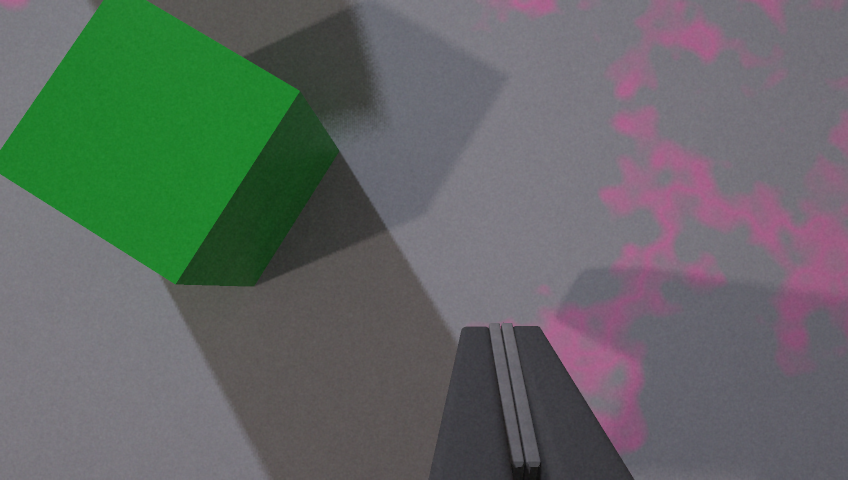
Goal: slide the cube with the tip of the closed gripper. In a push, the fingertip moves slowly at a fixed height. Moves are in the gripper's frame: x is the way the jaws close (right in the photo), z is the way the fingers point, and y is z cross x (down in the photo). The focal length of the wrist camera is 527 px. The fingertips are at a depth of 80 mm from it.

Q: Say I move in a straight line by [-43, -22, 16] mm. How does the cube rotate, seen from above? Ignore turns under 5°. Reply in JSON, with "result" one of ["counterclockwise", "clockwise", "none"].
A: {"result": "none"}
